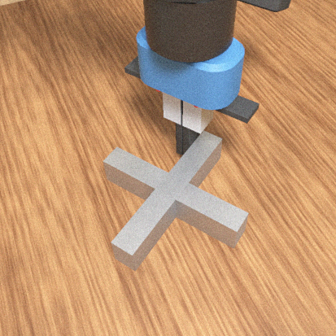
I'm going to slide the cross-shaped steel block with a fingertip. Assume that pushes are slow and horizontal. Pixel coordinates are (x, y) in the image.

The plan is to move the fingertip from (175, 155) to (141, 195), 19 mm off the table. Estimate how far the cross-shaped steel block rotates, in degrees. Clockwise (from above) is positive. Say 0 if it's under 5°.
-22
